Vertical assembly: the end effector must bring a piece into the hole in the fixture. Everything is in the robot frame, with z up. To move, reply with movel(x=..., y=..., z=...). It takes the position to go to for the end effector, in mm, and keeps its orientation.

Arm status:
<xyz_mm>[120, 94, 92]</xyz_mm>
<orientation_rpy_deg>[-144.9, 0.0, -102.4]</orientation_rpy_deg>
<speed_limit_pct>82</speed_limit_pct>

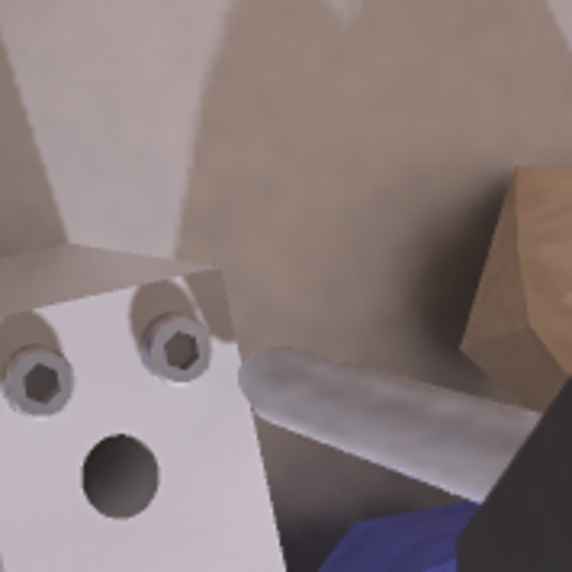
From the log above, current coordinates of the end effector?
[120, 94, 92]
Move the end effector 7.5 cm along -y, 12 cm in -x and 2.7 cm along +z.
movel(x=0, y=19, z=119)
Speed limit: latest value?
82%
